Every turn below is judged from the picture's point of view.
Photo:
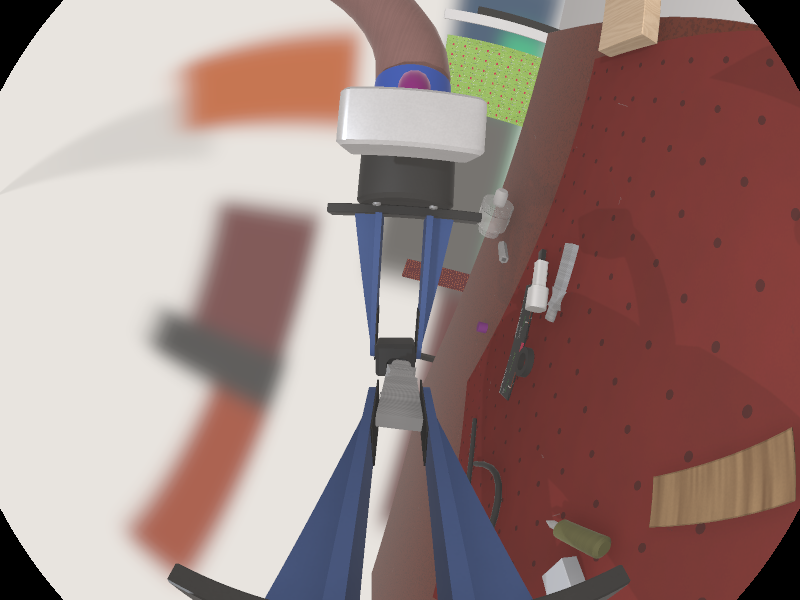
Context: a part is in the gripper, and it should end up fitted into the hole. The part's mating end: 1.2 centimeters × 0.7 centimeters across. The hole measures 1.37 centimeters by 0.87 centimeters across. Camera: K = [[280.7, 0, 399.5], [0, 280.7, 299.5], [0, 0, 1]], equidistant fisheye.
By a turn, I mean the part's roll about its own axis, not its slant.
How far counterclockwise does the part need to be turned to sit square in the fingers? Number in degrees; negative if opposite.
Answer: 7
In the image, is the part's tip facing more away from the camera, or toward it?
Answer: Away
